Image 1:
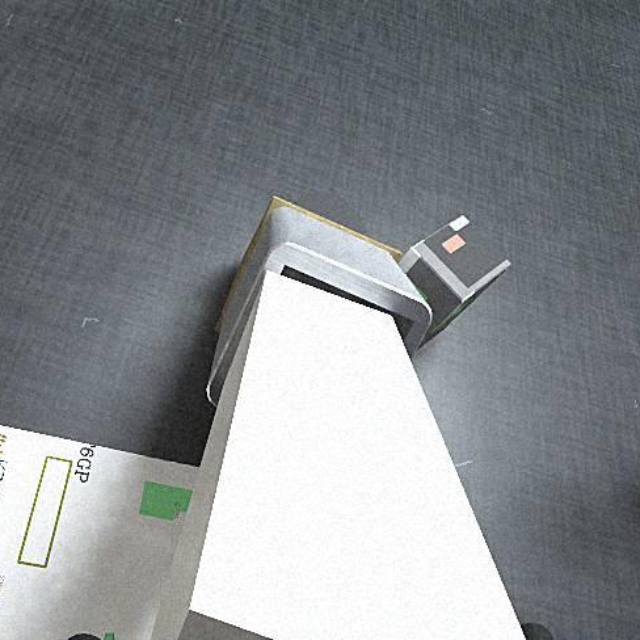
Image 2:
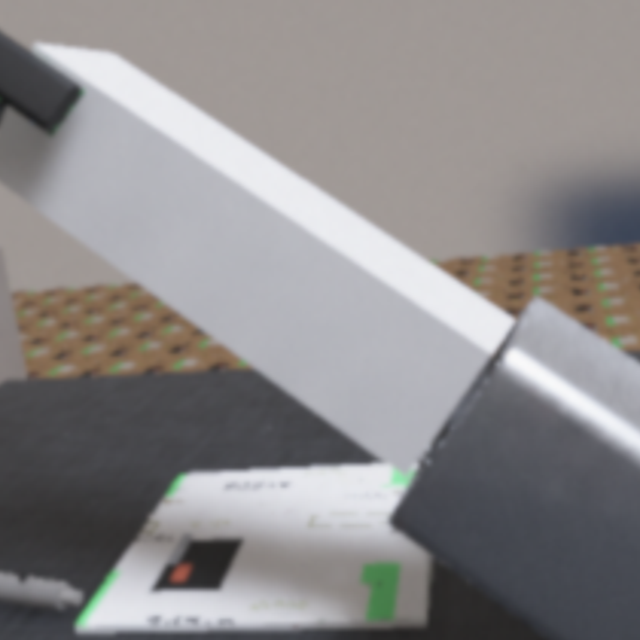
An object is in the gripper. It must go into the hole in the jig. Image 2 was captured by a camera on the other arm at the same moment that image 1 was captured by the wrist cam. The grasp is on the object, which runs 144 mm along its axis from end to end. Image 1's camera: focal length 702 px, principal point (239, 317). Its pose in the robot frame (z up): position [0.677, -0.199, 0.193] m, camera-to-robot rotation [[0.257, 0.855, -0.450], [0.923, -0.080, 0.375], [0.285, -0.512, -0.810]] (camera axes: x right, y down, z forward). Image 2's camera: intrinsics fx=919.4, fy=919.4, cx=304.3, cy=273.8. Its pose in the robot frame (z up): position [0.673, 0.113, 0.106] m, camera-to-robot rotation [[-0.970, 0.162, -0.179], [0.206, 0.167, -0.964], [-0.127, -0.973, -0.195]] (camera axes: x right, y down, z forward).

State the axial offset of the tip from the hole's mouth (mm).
1.2

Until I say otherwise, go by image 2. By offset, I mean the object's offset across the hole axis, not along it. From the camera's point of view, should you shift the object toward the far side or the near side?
The near side

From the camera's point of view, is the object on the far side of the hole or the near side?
The far side

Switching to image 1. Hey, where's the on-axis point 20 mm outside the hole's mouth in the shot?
(323, 379)

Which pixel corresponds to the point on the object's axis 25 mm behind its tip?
(305, 383)

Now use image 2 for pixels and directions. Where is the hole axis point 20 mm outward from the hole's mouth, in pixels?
(399, 357)

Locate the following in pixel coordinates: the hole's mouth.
(464, 402)

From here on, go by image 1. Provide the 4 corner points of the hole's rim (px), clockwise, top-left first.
(284, 264), (414, 321), (351, 438), (228, 386)

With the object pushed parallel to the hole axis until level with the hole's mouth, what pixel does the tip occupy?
(305, 350)

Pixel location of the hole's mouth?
(319, 354)

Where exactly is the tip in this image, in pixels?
(305, 351)

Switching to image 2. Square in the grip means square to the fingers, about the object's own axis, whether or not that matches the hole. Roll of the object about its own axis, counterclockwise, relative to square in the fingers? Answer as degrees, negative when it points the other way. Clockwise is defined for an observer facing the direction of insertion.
-23

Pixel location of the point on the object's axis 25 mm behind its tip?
(383, 340)

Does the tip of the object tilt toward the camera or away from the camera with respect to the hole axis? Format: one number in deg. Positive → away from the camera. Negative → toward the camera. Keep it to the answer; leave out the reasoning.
-2

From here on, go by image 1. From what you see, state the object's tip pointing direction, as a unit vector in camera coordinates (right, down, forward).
[0.09, -0.29, 0.95]

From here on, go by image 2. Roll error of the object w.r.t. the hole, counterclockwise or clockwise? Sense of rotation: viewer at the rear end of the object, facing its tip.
Counterclockwise

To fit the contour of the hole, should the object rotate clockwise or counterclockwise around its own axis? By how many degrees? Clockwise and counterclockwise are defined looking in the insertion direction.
4° clockwise

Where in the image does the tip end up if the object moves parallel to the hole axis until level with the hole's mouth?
(466, 397)

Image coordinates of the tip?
(463, 395)

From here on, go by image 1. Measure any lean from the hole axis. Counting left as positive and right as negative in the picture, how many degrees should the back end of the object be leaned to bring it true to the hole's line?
-2°

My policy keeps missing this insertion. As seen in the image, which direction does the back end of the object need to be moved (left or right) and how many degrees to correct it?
Right, 2 degrees

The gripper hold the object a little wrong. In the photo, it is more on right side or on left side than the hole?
Left side

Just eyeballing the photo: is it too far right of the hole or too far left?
It's too far left.
